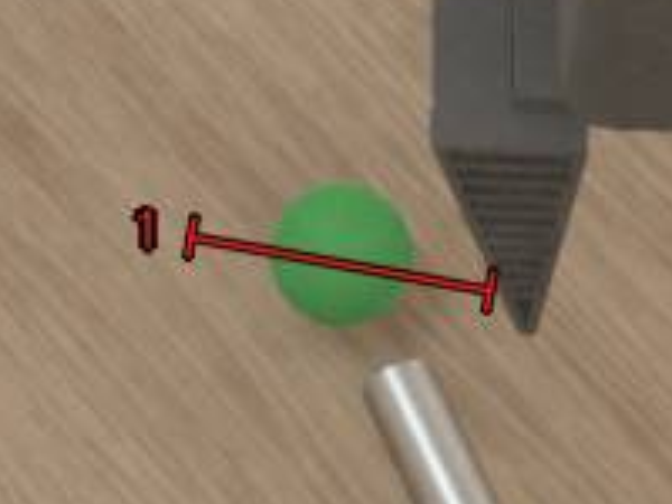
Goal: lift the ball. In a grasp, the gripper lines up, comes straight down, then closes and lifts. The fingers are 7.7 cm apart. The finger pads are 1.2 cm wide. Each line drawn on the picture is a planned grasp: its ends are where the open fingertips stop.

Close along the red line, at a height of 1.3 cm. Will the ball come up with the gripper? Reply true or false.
true
